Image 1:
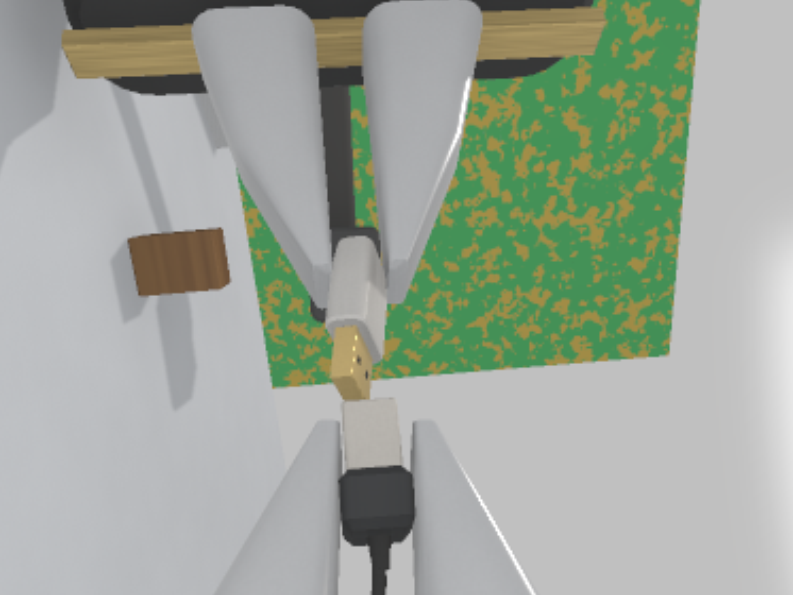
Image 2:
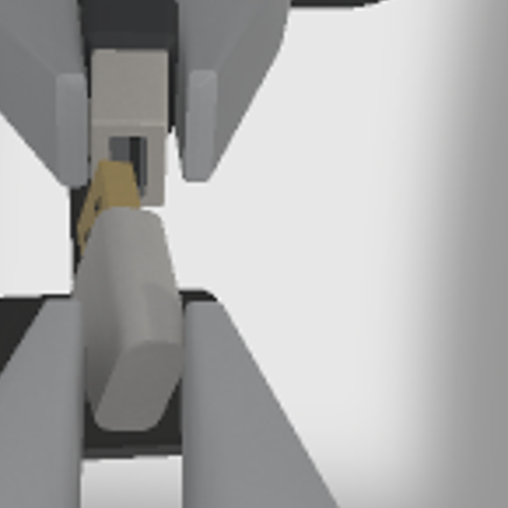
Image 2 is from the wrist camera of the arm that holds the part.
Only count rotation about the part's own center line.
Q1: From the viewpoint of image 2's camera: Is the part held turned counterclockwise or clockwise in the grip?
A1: clockwise
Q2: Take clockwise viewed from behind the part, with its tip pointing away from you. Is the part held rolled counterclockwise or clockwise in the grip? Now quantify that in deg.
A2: clockwise, 16 degrees
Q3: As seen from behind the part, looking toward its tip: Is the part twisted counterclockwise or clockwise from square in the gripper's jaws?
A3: clockwise
